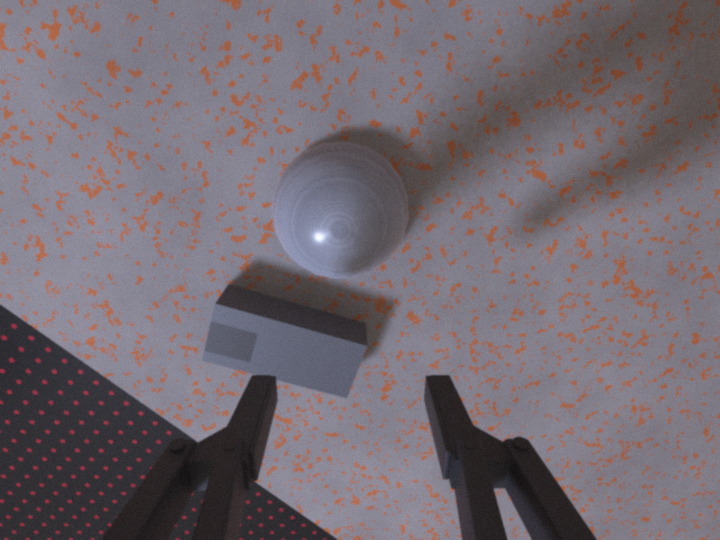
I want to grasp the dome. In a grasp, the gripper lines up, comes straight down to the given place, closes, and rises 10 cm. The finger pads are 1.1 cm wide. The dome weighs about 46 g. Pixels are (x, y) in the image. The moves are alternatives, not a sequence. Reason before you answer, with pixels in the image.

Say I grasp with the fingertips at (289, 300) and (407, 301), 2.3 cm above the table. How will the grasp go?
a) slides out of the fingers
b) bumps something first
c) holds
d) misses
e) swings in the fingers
Way in: clear.
Between the pads: nothing. They close 0.8 cm to the side of it.
Answer: d

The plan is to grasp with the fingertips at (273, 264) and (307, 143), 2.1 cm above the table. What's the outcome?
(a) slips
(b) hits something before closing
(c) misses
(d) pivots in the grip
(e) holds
Way in: clear.
The fingers overlap it by 0.7 cm from their tips.
They meet a corner or a slope.
That's too steep for friction to hold.
Answer: a
